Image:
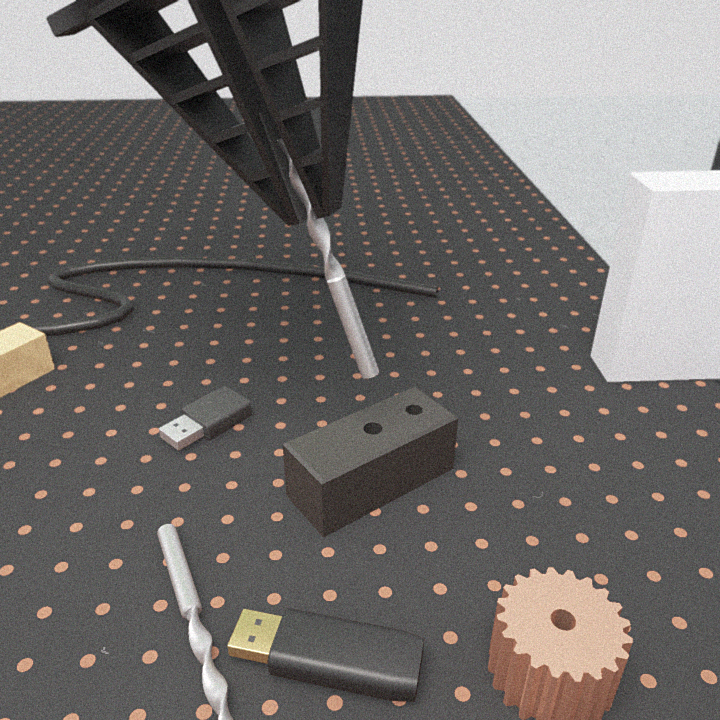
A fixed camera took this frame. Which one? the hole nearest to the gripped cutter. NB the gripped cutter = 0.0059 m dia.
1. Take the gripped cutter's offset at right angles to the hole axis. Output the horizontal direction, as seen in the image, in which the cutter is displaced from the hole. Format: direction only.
left
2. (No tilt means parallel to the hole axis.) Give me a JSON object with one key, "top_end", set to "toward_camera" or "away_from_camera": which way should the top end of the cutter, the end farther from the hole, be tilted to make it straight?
{"top_end": "toward_camera"}
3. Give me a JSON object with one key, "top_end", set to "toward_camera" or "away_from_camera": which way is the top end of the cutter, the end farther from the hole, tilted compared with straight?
{"top_end": "away_from_camera"}
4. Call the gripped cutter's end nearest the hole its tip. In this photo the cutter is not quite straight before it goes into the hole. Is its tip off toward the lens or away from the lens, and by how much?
Toward the lens, 9°
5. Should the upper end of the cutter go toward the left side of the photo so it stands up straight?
No
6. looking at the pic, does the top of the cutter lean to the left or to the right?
left
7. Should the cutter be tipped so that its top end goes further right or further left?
right
